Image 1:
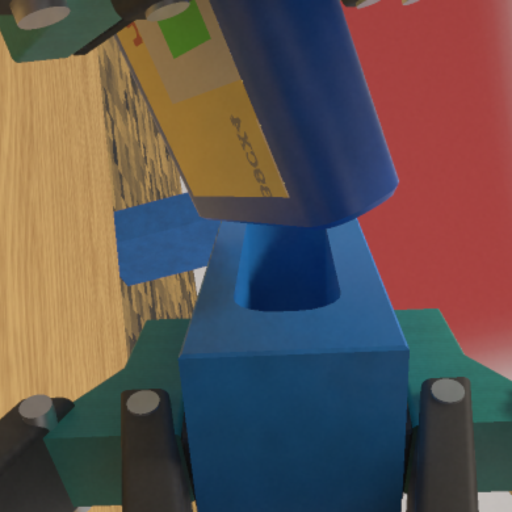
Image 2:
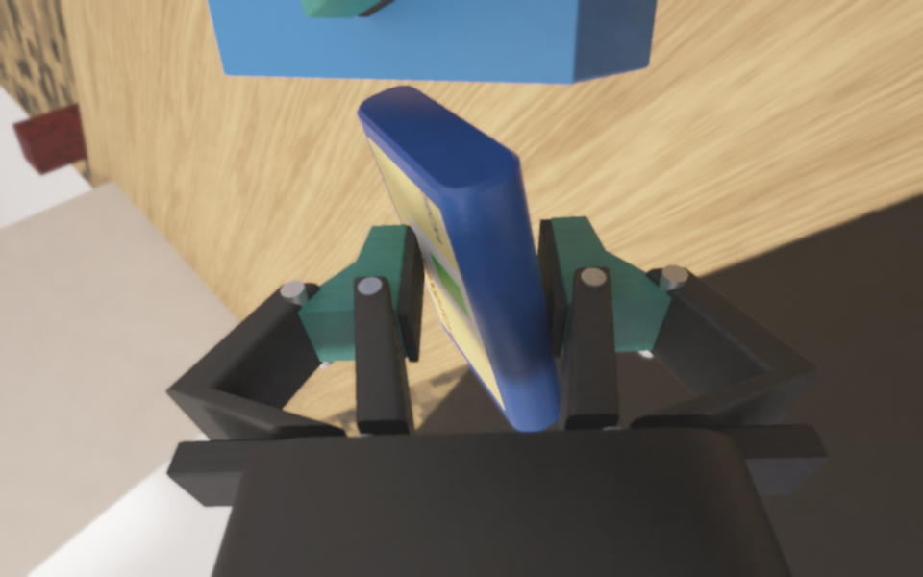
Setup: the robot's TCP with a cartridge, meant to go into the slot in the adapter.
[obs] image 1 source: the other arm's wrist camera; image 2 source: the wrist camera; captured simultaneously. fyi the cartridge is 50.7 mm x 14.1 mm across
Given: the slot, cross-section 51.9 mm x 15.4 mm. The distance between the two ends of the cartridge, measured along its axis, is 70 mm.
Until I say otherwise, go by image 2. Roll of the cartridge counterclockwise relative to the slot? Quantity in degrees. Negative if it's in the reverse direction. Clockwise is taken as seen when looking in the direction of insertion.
29
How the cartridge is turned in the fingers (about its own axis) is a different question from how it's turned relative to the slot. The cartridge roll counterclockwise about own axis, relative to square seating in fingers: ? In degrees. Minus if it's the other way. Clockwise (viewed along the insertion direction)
-27
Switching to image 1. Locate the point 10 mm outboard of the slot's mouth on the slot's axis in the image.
(283,193)
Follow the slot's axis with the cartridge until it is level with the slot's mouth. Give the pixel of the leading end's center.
(287,261)
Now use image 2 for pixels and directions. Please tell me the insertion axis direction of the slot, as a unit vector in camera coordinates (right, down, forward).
[-0.03, -0.89, -0.45]
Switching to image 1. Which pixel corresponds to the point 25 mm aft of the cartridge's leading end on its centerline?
(216,40)
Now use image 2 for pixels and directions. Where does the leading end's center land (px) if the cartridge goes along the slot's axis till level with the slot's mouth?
(420,72)
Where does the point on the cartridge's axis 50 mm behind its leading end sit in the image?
(481,311)
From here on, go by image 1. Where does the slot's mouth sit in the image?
(286,254)
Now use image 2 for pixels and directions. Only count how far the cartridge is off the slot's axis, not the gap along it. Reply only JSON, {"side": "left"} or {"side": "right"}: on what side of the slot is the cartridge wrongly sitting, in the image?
{"side": "right"}
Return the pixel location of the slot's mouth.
(403,72)
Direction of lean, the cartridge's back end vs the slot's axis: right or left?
right
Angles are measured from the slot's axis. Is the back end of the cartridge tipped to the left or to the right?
right
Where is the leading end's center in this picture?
(423,126)
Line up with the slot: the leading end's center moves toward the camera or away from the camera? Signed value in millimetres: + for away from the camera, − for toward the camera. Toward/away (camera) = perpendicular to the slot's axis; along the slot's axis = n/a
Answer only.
2.8
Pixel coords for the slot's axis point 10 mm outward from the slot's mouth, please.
(407,130)
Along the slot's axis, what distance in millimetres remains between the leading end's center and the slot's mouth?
9.0 mm
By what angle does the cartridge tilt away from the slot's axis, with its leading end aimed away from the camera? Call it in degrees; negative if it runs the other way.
-16
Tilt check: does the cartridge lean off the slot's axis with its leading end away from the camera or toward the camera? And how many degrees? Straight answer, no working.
toward, 16 deg
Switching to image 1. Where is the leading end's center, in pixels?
(284,206)
